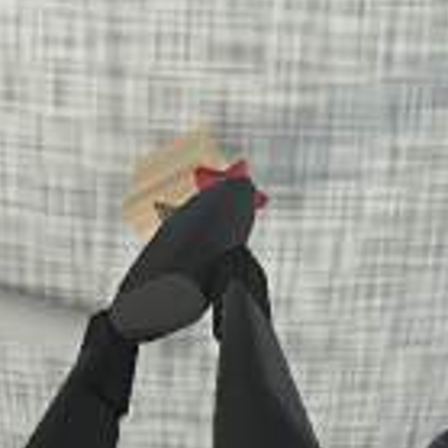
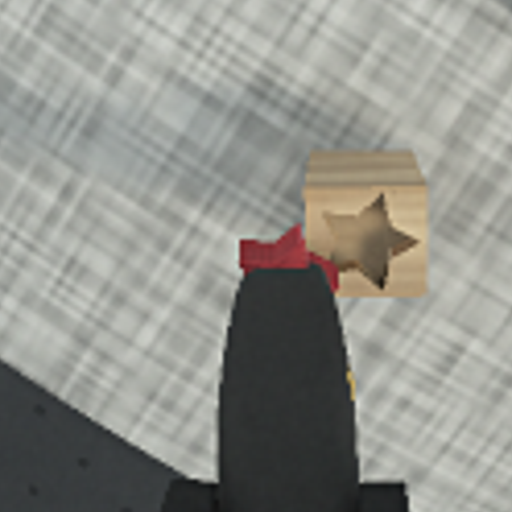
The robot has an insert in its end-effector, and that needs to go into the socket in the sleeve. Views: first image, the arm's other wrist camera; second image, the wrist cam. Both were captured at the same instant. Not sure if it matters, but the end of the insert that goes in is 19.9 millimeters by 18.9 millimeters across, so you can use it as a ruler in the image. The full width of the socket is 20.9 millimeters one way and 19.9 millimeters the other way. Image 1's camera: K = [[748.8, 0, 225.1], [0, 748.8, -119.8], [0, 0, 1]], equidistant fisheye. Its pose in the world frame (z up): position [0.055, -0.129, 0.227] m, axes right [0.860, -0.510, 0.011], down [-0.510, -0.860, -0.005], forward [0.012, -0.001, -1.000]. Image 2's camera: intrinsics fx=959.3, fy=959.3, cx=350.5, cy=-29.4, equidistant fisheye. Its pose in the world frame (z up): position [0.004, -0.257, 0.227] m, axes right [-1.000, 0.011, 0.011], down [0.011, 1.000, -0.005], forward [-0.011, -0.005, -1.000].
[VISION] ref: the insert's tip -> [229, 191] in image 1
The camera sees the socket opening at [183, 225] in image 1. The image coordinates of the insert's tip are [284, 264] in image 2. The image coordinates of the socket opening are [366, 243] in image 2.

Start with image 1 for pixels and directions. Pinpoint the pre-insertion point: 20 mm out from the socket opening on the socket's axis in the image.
[180, 260]
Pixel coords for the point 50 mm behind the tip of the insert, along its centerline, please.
[193, 250]
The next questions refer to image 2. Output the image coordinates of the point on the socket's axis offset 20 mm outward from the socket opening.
[369, 273]
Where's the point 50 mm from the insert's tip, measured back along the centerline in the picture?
[286, 420]
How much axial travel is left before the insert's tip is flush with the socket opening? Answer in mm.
2 mm
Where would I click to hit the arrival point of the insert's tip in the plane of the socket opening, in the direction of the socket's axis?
[284, 260]
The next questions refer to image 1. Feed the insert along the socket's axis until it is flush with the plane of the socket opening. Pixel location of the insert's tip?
[229, 187]
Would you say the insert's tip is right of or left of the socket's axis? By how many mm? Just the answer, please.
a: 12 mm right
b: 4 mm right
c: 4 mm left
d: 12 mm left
a
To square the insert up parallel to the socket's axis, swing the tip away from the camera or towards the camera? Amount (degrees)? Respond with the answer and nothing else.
Towards, 9 degrees
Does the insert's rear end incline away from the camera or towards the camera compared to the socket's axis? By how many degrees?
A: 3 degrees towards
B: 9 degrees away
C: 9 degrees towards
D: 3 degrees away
C
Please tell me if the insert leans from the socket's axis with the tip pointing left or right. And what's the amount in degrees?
Right, 9 degrees
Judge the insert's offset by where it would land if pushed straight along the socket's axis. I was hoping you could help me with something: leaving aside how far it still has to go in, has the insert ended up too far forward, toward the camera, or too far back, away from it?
forward
